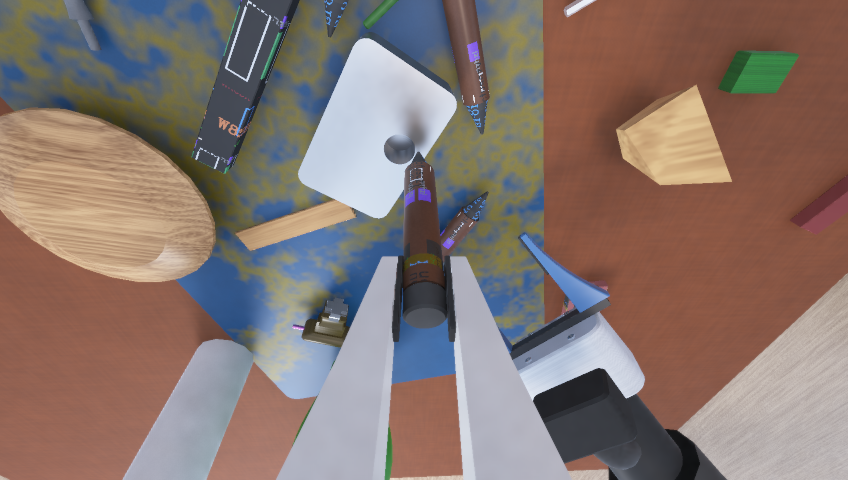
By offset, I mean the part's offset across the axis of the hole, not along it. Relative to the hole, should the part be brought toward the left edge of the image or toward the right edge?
It should be brought toward the left edge.

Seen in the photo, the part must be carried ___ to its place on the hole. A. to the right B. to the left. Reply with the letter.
B

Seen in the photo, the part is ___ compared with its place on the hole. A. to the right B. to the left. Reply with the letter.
A

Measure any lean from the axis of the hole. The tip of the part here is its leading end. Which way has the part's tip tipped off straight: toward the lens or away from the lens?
Toward the lens, by 9°.
